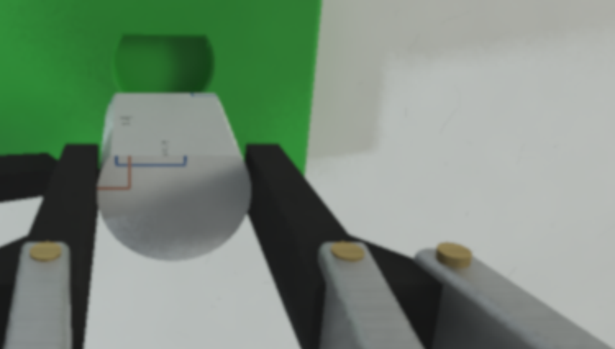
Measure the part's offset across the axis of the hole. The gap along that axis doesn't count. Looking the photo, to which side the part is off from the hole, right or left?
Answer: Left
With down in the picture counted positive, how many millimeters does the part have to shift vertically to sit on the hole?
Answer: -6 mm
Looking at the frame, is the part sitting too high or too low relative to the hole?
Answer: Too low
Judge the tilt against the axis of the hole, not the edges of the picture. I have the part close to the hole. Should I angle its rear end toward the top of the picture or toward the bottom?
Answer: Top
